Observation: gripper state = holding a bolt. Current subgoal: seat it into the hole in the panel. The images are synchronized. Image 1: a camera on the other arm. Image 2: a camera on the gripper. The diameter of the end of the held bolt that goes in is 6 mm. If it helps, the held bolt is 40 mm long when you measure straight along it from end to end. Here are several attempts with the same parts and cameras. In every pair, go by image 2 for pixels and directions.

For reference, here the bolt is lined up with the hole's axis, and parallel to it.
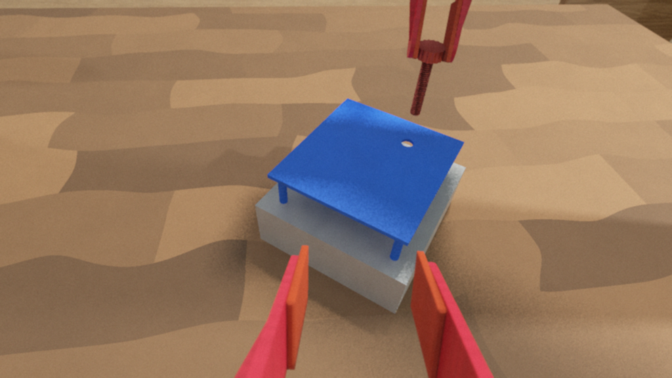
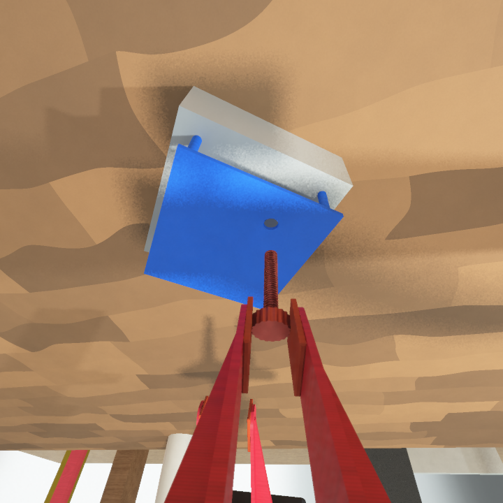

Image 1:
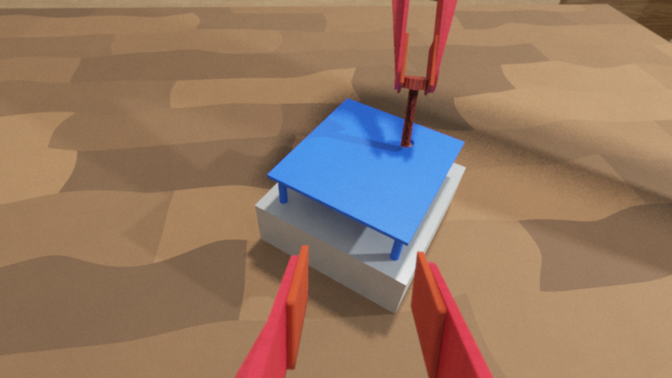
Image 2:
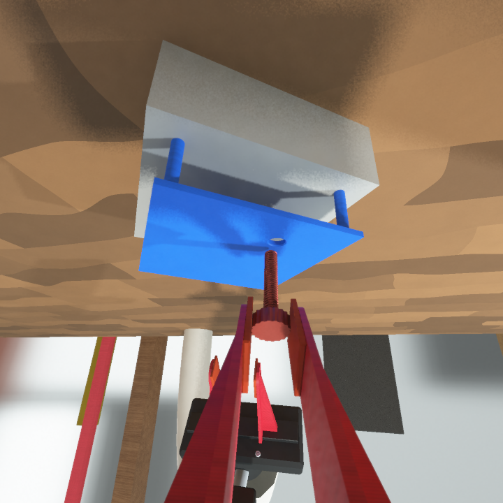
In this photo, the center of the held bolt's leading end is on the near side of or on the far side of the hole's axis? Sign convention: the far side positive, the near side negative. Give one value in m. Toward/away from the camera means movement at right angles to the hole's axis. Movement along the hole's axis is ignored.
0.0072
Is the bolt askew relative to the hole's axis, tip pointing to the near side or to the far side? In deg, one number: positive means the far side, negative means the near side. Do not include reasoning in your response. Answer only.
23
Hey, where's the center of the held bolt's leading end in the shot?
[270, 254]

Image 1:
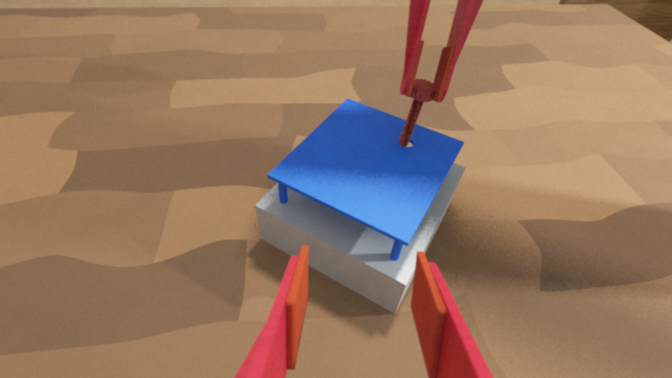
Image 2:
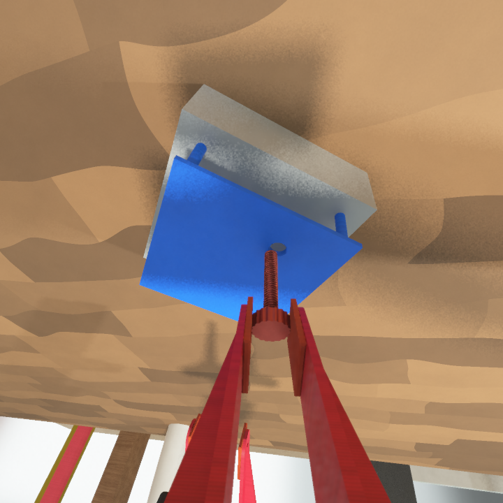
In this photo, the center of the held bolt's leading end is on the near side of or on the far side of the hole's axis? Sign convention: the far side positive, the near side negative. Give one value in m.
0.0028
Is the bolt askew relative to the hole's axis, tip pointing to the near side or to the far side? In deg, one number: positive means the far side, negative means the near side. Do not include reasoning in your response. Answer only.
2
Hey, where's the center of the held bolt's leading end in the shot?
[270, 254]
